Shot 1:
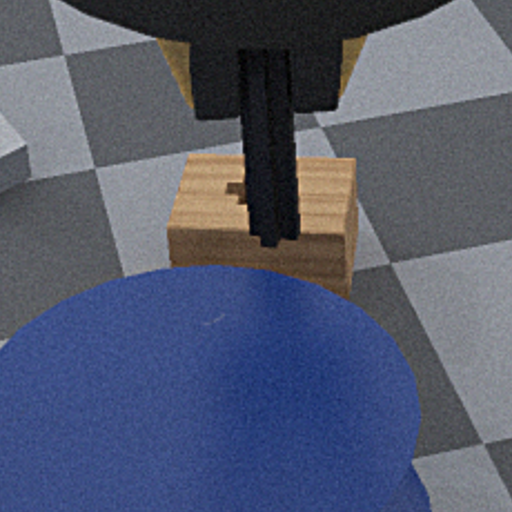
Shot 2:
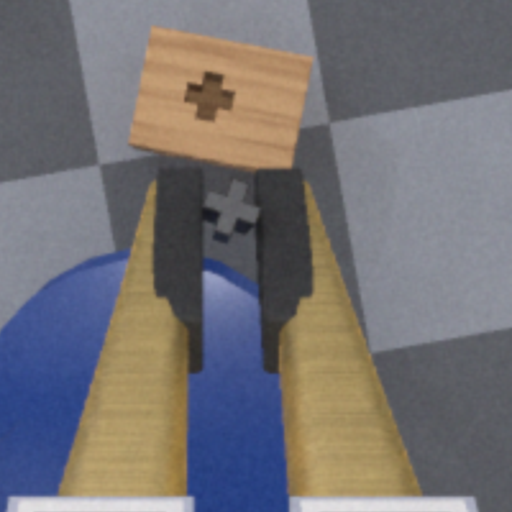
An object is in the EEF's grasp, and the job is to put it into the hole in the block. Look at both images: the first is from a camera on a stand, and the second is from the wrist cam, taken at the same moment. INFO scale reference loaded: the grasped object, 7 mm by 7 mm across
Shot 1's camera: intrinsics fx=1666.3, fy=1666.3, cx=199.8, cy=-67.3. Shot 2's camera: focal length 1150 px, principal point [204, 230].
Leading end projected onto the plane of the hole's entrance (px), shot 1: [277, 269]
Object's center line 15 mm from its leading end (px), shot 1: [269, 144]
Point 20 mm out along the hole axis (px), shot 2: [209, 81]
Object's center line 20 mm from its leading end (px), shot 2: [229, 215]

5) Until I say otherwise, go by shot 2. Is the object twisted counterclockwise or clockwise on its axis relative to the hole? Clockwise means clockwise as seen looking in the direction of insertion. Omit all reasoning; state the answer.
Clockwise
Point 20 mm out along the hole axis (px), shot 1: [242, 79]

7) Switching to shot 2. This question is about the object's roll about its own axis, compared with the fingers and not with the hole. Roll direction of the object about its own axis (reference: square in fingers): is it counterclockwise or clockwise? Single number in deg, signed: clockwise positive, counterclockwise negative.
19.2
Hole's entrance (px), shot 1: [251, 189]

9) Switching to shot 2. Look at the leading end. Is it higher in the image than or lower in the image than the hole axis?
Lower
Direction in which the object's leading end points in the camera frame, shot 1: [0.08, 0.91, 0.40]
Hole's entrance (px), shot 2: [209, 96]
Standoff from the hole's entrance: 6 mm

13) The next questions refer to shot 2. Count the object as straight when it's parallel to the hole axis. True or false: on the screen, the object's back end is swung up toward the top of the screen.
True

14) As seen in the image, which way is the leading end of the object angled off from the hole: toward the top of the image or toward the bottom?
bottom
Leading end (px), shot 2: [227, 221]
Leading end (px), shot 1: [275, 234]
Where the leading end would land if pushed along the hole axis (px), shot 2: [226, 221]
